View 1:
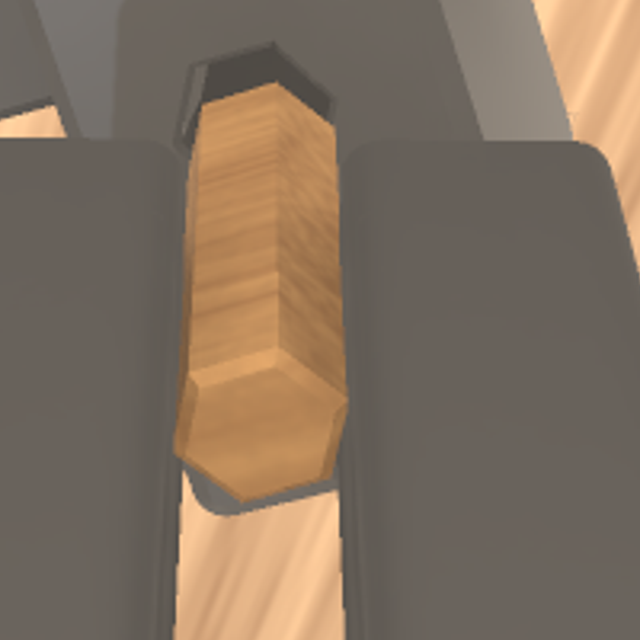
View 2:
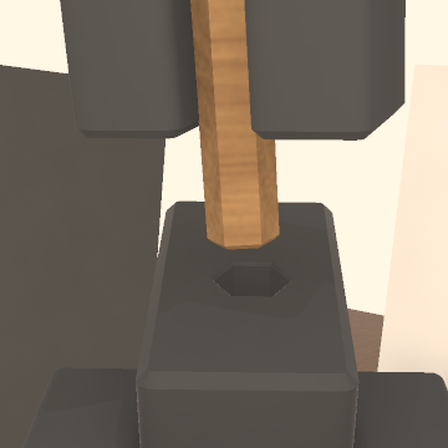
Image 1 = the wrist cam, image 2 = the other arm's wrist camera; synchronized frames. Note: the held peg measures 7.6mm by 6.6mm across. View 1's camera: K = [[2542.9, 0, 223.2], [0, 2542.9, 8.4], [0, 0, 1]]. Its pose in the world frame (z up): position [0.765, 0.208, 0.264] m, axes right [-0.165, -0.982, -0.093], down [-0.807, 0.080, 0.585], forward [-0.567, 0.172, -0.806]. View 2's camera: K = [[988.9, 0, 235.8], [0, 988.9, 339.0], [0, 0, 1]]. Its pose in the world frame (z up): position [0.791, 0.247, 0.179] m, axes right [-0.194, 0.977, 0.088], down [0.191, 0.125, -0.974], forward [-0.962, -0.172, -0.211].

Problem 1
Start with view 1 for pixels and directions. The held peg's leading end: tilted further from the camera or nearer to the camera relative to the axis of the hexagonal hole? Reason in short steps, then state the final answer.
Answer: Leading end at (261, 145)
20 mm back along its center line: (260, 360)
If it were straight, that would be at (203, 298)
The difference has a component of 41.1 px further from the camera
At about 21.99 px/mm, that's 41.1 / 21.99 = 1.9 mm
Its back end leans asin(1.9 / 20) = 5° that way, so its leading end points nearer to the camera
Answer: Nearer

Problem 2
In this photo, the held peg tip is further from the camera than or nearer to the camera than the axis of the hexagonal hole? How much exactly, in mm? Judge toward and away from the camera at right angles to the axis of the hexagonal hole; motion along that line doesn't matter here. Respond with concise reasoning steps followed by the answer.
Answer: View 1: leading end at (261, 145), hexagonal hole at (254, 122)
View 2: leading end at (243, 241), hexagonal hole at (252, 278)
Let g be the gap along the axis, d the offset away from view 1's camera, and s the offset to the right in view 1
s ≈ 0.7 mm
In view 1 it looks 0.9 mm out along the axis: 0.33 g + 0.94 d - 0.01 s = 0.9
In view 2 it looks 3.9 mm out along the axis: 0.88 g + 0.38 d + 0.29 s = 3.9
Solving: g = 4.5 mm, d = -0.6 mm
Answer: Nearer, 0.6 mm

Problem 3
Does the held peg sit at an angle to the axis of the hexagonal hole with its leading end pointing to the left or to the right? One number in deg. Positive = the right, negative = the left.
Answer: -9
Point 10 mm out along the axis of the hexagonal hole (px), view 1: (228, 188)
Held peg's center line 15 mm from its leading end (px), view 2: (235, 96)
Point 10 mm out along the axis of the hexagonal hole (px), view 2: (253, 192)
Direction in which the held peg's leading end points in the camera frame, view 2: [0.06, 0.92, 0.38]
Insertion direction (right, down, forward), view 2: [0.00, 0.85, 0.53]
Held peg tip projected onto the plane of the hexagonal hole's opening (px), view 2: (243, 278)
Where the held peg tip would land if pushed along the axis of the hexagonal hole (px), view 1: (271, 118)
